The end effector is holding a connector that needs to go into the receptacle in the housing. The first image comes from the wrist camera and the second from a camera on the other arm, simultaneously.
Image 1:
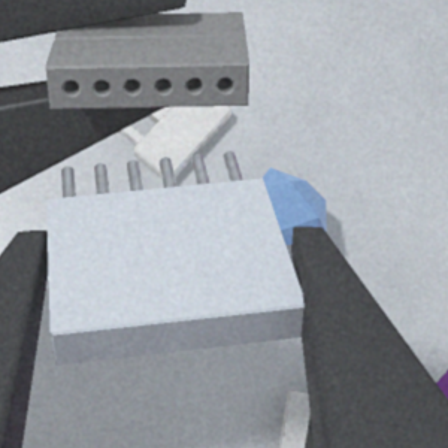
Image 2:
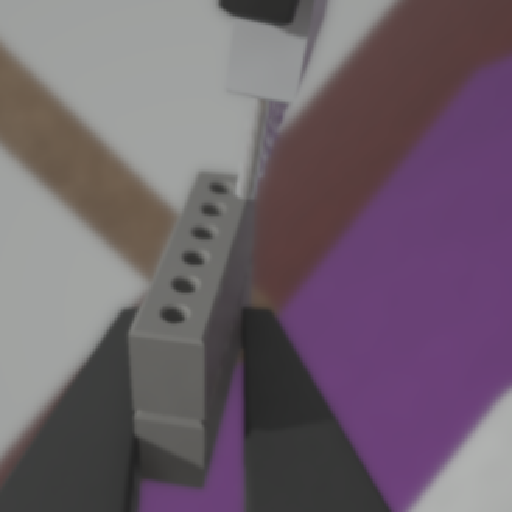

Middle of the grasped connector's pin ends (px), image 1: (149, 163)
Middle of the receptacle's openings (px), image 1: (148, 87)
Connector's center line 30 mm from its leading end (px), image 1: (173, 299)
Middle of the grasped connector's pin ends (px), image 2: (265, 146)
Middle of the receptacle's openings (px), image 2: (200, 244)
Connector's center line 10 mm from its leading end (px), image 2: (281, 51)
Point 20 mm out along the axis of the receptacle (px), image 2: (199, 80)
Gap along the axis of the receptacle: 13 mm
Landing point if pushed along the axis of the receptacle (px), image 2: (260, 249)
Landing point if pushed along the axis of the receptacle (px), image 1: (152, 123)
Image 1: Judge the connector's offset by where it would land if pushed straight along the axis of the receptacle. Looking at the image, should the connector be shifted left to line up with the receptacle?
Yes
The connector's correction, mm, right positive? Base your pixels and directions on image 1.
-1 mm
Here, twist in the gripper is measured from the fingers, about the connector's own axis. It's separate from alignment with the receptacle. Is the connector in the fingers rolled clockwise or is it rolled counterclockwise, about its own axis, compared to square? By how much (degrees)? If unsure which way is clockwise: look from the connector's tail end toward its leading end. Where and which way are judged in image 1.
Clockwise, 0.4°
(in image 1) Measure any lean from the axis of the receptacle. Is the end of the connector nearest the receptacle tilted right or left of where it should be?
left
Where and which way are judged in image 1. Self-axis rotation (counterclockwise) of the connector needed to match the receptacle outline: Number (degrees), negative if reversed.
0.0
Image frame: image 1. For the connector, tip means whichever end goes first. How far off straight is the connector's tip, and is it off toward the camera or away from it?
4.8°, toward the camera
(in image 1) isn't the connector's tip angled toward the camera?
yes
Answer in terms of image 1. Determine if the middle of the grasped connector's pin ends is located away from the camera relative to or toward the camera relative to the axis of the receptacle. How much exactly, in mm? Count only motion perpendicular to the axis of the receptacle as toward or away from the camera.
Away, 7 mm
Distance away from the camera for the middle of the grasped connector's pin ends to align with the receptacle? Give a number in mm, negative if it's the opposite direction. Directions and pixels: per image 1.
-7
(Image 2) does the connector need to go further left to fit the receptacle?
yes
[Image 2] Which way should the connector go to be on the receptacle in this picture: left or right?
left
